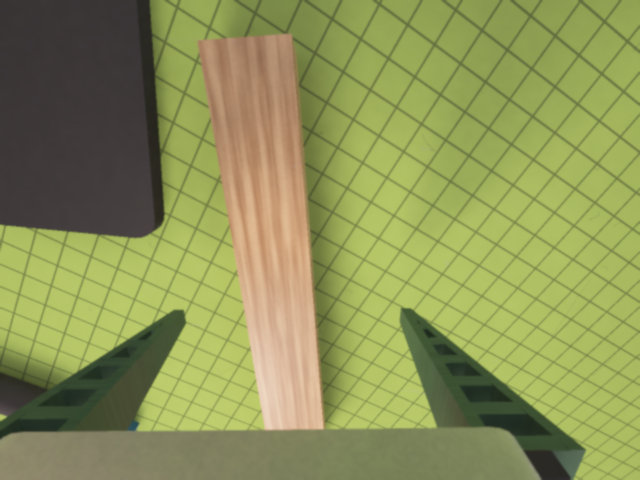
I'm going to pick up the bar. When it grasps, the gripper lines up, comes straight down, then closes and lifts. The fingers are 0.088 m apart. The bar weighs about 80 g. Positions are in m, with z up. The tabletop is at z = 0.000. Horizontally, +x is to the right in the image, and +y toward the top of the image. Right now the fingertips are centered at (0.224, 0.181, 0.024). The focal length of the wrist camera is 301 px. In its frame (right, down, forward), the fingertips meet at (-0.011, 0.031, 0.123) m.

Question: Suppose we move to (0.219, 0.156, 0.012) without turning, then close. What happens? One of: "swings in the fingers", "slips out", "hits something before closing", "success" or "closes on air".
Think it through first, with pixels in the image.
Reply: Open fingertips: (194, 347) and (378, 345)
Their height above the table: 0.012 m
Way in: clear.
The fingers overlap it by 0.012 m from their tips.
Width at the pads: 0.028 m
Once gripped, the pads press on it head-on.
Weight: about 80 g
Center of mass: (282, 300), 0.025 m horizontally from the middle of where it's gripped
The pads can hold that.
Answer: success
